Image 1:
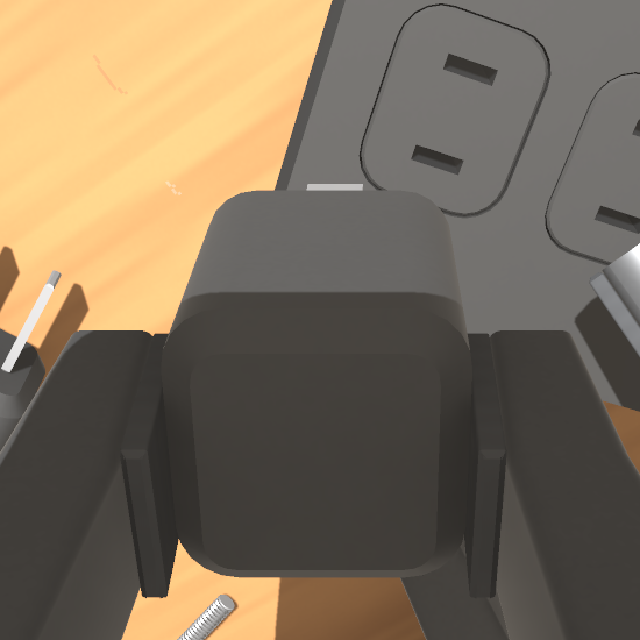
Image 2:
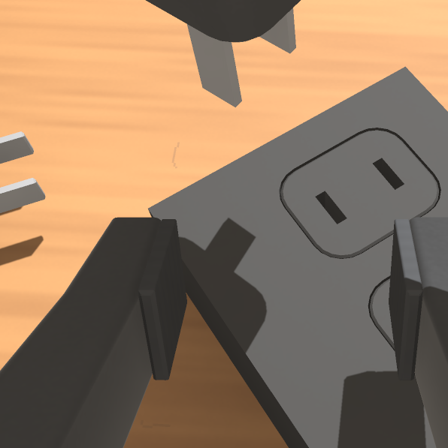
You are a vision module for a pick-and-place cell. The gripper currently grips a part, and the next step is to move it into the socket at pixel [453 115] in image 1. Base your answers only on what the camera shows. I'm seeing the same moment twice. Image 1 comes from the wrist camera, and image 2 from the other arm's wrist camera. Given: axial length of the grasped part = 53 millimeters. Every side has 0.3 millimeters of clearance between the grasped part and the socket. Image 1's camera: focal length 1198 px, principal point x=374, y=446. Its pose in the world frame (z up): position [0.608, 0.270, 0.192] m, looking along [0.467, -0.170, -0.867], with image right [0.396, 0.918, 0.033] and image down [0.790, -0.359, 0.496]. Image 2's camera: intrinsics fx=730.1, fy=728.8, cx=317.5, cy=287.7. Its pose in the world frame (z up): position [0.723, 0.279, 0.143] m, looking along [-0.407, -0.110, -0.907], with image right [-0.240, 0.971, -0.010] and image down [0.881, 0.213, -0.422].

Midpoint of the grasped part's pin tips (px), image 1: x=336, y=242
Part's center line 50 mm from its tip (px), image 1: x=318, y=450
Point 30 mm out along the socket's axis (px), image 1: x=477, y=183
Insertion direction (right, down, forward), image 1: [-0.03, -0.50, 0.87]
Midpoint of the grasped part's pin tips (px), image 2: x=250, y=69
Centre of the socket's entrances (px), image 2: x=359, y=190
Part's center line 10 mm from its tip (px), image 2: x=242, y=16
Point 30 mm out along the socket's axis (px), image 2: x=368, y=76
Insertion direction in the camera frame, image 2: [0.01, 0.42, 0.91]
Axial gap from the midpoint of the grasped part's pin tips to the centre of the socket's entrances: 2.76 cm
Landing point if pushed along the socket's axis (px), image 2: x=264, y=173
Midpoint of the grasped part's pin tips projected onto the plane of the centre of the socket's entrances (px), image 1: x=335, y=172

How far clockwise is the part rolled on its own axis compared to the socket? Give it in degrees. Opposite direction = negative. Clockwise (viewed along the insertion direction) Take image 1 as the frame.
-19

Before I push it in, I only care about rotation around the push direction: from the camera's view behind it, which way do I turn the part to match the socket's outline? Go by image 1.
Clockwise

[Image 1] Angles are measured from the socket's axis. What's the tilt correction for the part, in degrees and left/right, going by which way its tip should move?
2° left

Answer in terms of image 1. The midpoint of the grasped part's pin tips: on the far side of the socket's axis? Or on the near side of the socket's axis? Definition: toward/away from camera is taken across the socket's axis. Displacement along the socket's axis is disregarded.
Far side

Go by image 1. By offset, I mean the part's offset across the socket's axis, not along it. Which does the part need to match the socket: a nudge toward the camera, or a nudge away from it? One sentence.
It needs a nudge toward the camera.

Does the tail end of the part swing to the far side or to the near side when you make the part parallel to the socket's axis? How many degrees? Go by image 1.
Far side, 1°
